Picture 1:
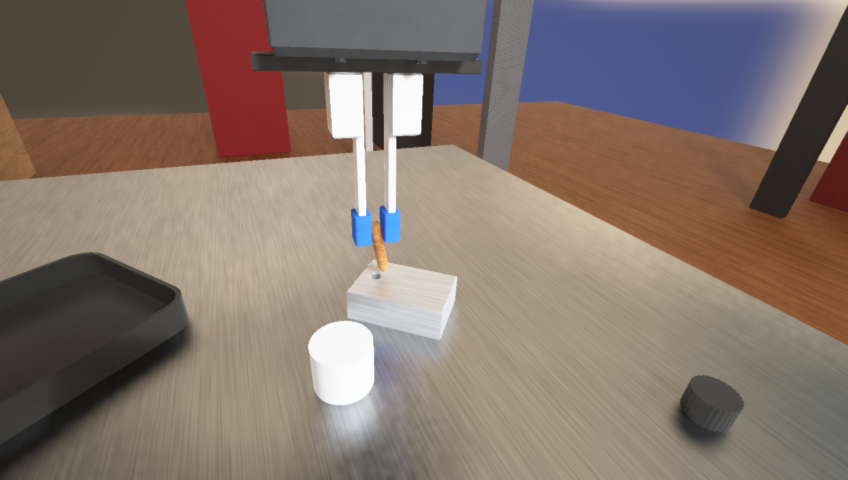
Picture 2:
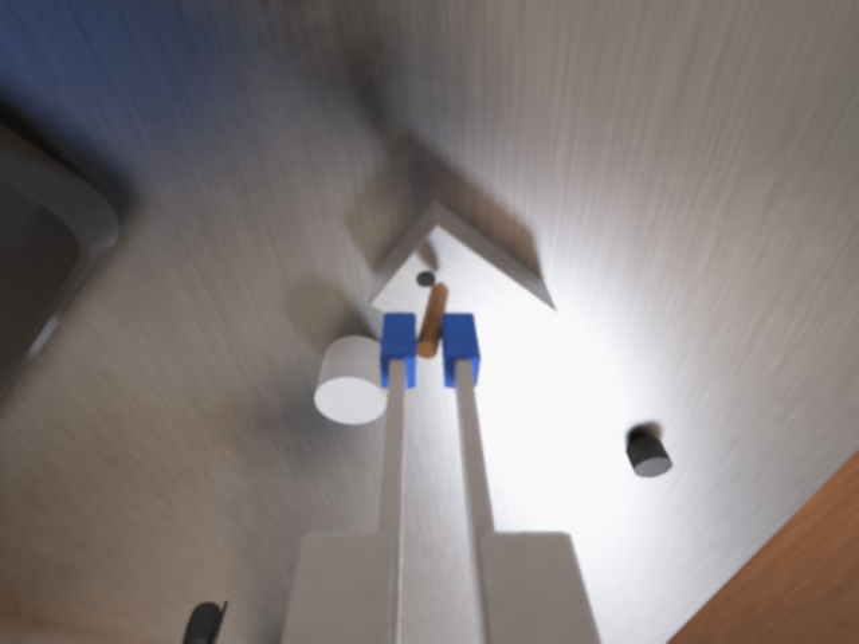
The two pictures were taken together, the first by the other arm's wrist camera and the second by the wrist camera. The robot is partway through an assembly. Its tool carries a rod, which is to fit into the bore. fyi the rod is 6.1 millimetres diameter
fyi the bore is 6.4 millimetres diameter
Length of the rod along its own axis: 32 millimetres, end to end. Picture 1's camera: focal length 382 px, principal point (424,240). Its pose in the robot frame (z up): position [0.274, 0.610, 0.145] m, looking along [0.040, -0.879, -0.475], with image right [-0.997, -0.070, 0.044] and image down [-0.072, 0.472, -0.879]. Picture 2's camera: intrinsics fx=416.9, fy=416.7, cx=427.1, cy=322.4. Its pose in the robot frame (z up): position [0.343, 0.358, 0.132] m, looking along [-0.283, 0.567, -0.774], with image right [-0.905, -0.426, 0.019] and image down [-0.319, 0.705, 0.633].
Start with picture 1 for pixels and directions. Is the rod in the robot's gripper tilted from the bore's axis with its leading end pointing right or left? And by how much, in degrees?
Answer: right, 10 deg

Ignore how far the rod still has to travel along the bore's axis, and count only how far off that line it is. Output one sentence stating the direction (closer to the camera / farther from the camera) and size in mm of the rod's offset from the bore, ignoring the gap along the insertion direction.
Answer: The rod is 1.1 mm farther from the camera.

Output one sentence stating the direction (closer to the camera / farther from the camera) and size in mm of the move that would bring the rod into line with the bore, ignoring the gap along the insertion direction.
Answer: Move it 1.1 mm closer to the camera.

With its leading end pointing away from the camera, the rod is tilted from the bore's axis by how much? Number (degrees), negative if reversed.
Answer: +1

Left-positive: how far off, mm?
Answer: -4.7 mm

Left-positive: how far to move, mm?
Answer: 4.7 mm
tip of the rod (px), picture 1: (383,270)
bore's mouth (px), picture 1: (375,276)
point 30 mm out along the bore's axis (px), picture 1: (375,230)
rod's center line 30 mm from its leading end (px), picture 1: (374,226)
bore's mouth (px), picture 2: (425,279)
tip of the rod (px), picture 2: (441,284)
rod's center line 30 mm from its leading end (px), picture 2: (427,346)
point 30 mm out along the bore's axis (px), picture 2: (427,341)
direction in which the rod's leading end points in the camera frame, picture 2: [0.15, -0.61, 0.78]
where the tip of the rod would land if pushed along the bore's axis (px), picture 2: (440,279)
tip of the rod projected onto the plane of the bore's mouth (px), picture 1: (383,274)
